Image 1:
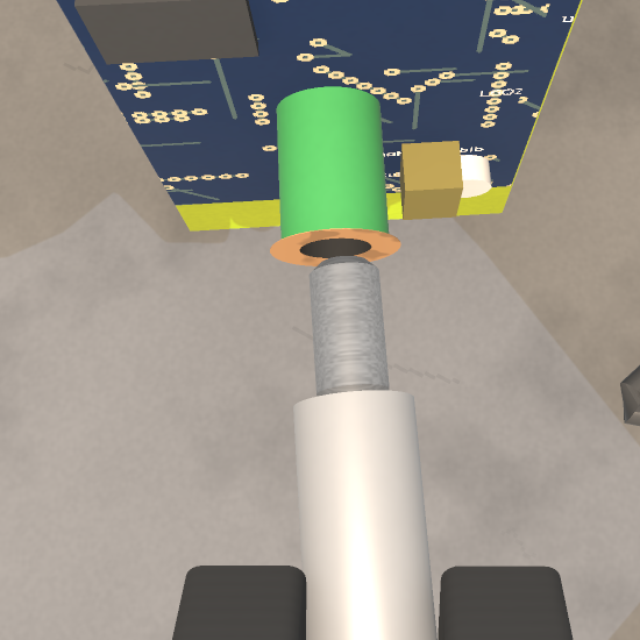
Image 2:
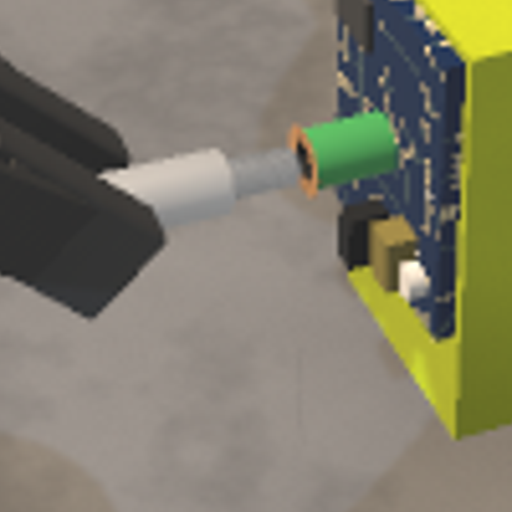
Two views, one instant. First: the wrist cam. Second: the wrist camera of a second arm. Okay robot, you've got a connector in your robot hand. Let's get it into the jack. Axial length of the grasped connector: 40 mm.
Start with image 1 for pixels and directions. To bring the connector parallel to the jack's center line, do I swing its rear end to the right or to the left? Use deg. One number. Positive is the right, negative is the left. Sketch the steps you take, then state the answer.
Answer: Tip at (343, 263)
20 mm back along its center line: (363, 527)
If it were straight, that would be at (357, 528)
The difference has a component of 5.5 px to the right
At about 13.86 px/mm, that's 5.5 / 13.86 = 0.4 mm
Its rear end leans asin(0.4 / 20) = 1° that way, so its tip points to the left
Final answer: -1

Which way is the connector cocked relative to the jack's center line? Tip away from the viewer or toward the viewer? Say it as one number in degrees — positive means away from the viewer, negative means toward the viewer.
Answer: +3

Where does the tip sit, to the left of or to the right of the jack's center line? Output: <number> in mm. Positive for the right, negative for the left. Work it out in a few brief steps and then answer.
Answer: Tip at (343, 263), jack at (335, 248)
Gap along the axis ≈ 1.4 mm
Pushed straight in, it lands at (342, 247)
Its miss has a component of 6.8 px to the right
Scale that way ≈ 12.67 px/mm
Offset = 6.8 / 12.67 = 0.5 mm
Final answer: +0.5
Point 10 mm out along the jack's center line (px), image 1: (342, 374)
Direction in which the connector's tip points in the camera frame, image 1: [-0.09, -0.93, 0.34]
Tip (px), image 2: (296, 164)
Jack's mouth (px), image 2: (304, 161)
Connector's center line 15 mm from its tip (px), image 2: (194, 187)
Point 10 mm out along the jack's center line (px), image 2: (235, 178)
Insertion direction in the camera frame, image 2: [0.93, -0.20, 0.30]
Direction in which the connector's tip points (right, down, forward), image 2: [0.93, -0.17, 0.34]
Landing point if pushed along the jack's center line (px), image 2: (305, 162)

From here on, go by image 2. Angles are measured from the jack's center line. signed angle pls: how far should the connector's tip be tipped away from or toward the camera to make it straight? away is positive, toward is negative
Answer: -3°
